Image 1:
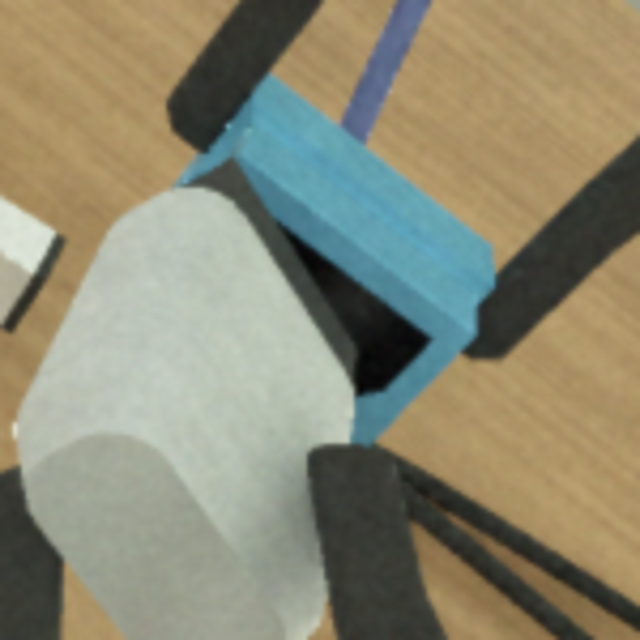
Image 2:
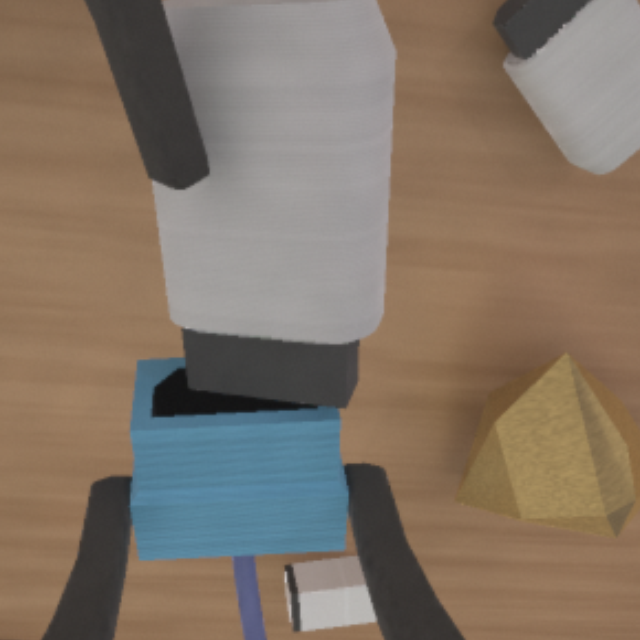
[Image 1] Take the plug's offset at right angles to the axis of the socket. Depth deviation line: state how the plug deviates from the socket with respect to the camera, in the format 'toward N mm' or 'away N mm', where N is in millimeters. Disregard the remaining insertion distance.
toward 2 mm
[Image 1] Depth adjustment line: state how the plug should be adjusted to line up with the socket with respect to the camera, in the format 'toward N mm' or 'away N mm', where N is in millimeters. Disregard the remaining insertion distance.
away 2 mm
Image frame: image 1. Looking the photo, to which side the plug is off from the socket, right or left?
Left
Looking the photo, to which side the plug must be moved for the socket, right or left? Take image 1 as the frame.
Right
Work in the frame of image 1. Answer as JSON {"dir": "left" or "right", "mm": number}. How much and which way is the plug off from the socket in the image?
{"dir": "left", "mm": 6}
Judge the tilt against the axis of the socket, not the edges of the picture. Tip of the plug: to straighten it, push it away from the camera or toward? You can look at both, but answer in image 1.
Away
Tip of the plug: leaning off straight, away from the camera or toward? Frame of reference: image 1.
Toward
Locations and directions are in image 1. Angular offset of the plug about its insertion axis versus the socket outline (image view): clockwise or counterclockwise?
clockwise
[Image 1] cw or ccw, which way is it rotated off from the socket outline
cw
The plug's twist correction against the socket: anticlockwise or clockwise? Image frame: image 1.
The twist correction is anticlockwise.
